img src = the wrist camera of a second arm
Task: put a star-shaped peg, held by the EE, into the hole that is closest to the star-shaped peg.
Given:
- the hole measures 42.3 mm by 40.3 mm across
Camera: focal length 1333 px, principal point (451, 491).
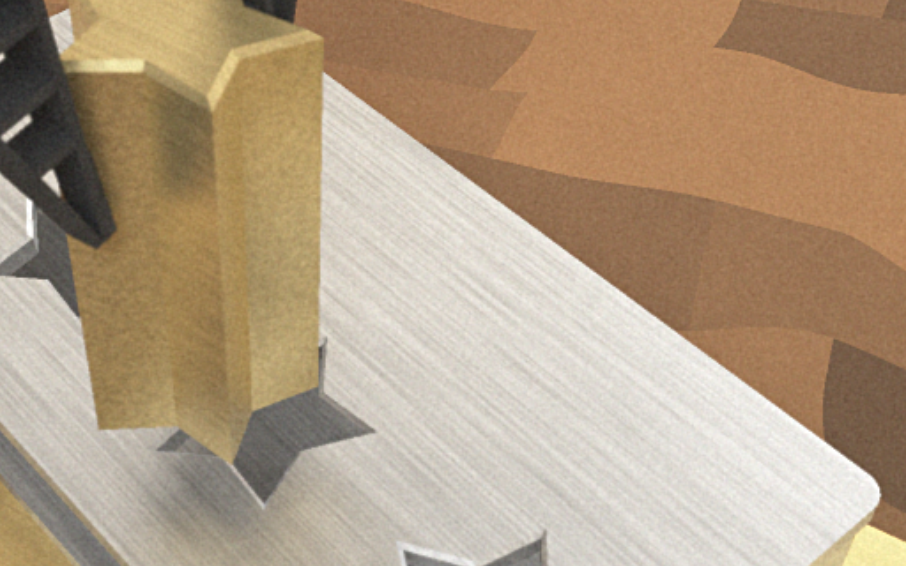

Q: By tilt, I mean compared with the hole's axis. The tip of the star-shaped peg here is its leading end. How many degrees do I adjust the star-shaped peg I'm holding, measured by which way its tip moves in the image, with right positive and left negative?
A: 6°
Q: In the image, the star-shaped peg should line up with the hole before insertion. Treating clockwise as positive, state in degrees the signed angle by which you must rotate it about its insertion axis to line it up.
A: +15°
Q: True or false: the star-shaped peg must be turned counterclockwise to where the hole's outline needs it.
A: False
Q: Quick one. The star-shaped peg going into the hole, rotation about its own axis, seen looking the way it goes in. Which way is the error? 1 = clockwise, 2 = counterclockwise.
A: 2
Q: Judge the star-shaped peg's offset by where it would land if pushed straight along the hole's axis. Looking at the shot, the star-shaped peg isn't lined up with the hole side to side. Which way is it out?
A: Left
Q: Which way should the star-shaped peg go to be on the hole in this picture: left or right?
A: right
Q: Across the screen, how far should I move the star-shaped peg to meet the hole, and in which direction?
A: 10 mm to the right
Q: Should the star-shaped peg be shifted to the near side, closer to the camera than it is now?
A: No
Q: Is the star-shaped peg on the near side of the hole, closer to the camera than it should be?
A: Yes
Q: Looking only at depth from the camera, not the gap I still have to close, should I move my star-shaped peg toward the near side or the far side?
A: Toward the far side.
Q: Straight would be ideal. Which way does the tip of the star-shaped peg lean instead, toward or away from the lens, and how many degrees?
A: Toward the lens, 3°
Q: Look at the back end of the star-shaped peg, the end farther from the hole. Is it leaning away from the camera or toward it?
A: Away
